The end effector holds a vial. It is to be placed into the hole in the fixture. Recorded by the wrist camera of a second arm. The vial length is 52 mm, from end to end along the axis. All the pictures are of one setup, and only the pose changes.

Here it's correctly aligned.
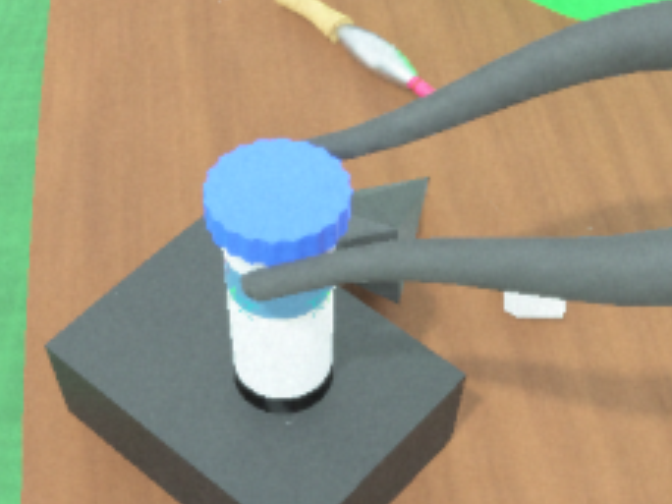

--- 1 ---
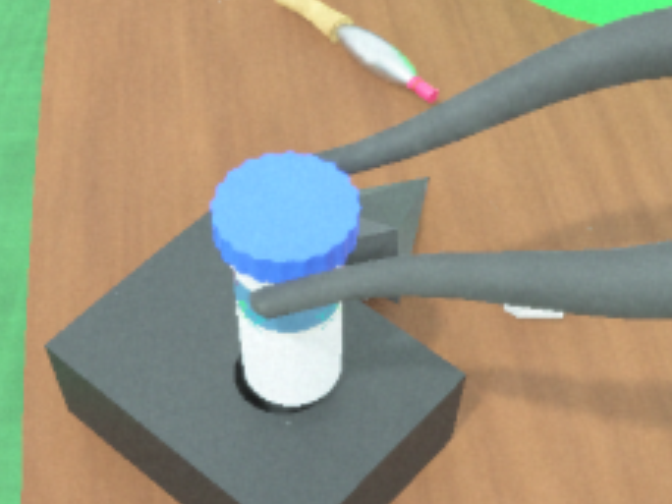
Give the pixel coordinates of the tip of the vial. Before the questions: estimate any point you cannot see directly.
[292, 366]
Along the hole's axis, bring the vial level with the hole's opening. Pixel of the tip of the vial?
[292, 374]
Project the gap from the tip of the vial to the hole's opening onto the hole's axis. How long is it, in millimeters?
3 mm

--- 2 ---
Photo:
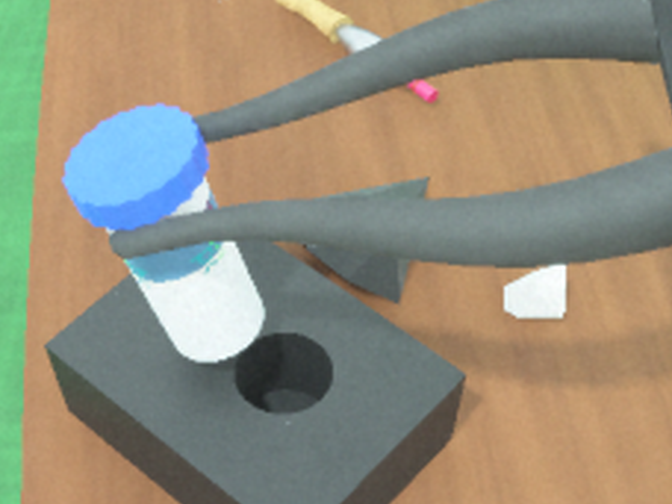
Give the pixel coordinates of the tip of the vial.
[218, 324]
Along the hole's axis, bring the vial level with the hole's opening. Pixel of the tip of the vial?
[221, 346]
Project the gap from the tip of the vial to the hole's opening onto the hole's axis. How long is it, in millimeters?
8 mm

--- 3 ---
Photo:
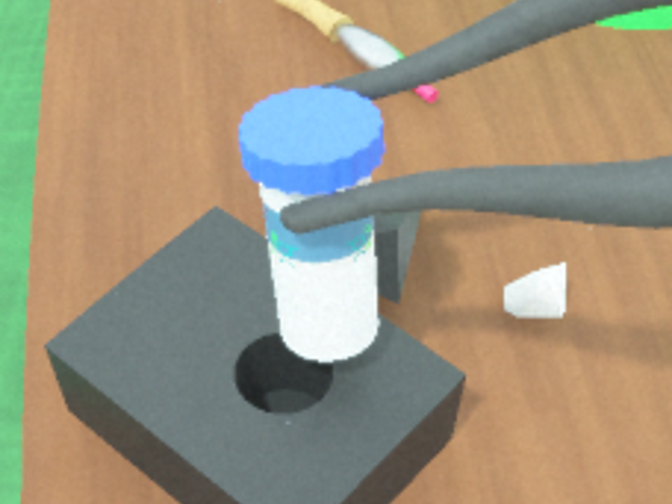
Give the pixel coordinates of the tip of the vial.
[329, 328]
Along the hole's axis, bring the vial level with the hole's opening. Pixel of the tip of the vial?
[329, 353]
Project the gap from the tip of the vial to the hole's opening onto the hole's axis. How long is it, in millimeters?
9 mm

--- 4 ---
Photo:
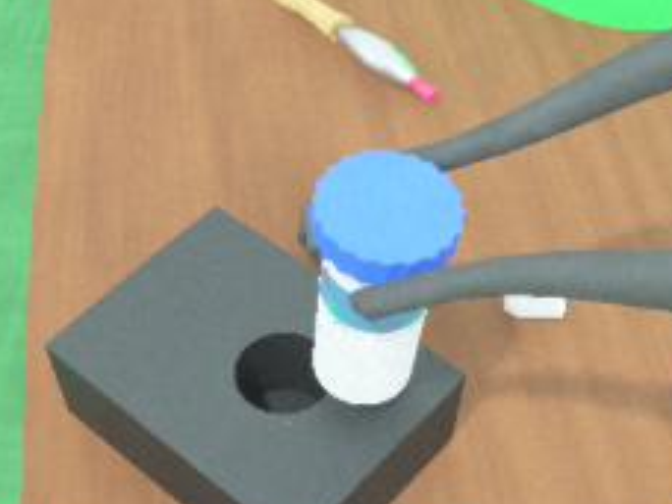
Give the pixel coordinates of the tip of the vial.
[362, 364]
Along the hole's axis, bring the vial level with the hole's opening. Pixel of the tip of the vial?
[360, 381]
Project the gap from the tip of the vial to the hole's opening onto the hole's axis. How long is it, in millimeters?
6 mm

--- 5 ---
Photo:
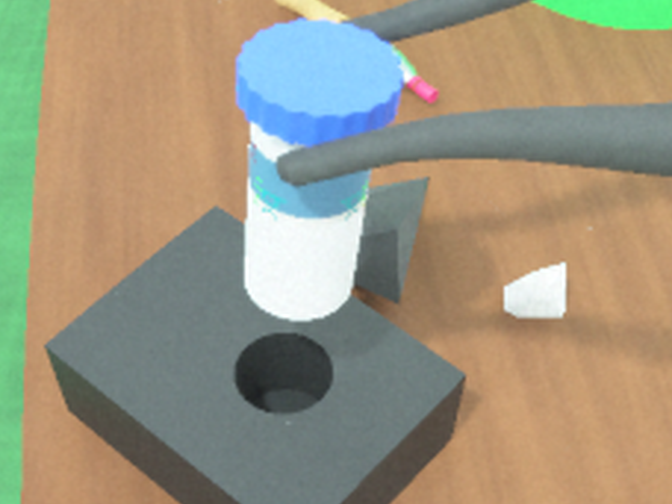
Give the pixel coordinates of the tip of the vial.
[298, 281]
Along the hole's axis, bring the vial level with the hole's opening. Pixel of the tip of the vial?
[299, 372]
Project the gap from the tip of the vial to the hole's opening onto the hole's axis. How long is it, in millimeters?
31 mm

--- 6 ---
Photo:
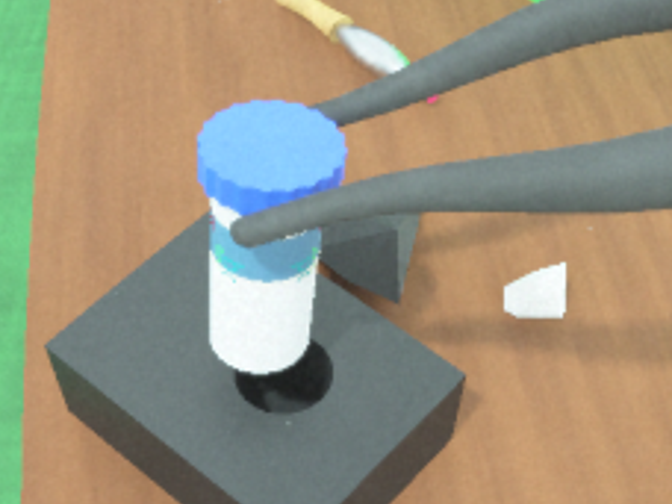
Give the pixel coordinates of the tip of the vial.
[259, 337]
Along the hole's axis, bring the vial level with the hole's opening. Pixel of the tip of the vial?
[260, 364]
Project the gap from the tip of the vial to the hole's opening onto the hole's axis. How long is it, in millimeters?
10 mm

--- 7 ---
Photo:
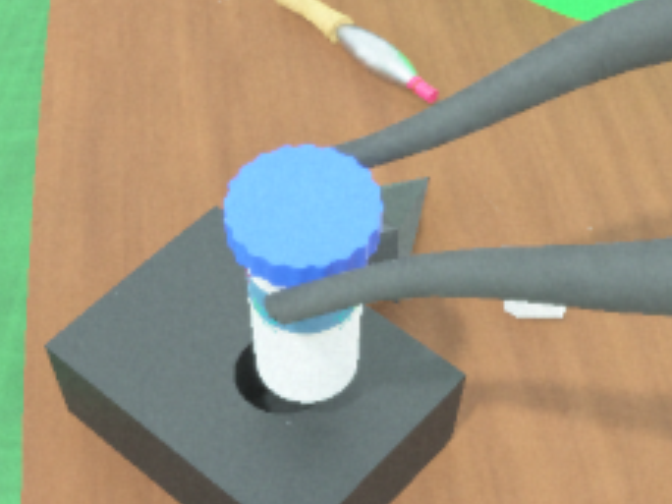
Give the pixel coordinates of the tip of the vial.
[307, 359]
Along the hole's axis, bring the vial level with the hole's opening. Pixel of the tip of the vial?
[307, 390]
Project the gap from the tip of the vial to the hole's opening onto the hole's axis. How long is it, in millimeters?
11 mm
